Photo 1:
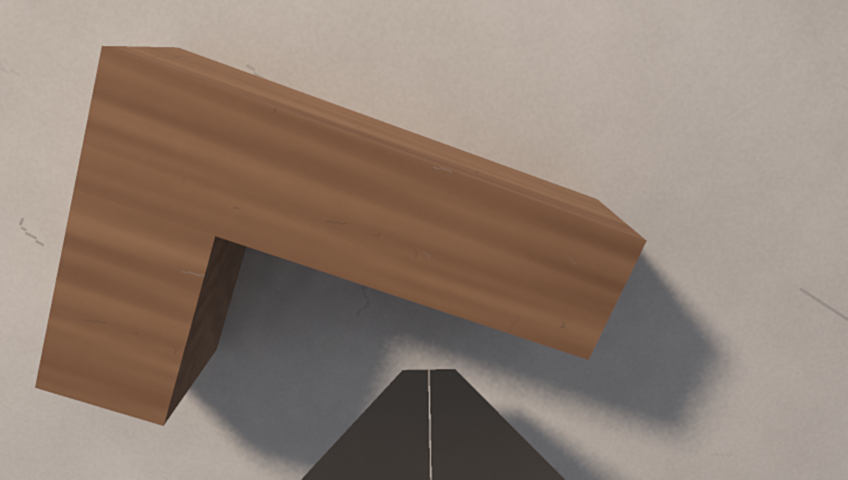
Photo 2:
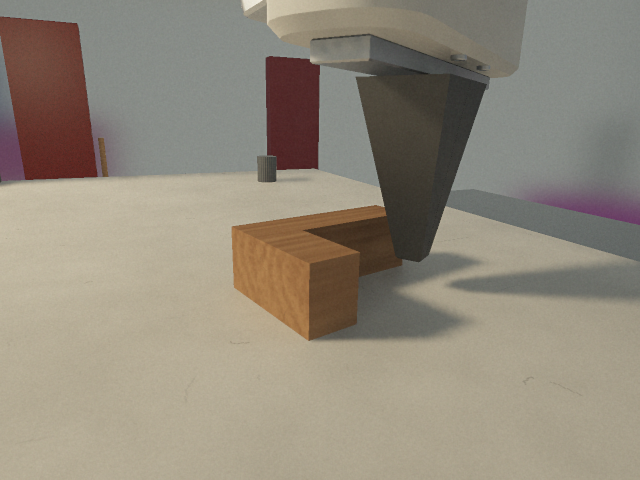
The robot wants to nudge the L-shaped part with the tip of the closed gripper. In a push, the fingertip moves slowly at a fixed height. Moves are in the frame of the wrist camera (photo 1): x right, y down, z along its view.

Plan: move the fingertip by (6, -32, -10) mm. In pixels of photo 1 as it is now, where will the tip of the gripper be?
(467, 216)

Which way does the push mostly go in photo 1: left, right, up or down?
up

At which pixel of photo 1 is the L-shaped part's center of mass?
(305, 221)

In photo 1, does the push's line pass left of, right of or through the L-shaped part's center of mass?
Right of it

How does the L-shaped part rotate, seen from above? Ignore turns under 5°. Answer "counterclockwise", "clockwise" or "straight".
counterclockwise
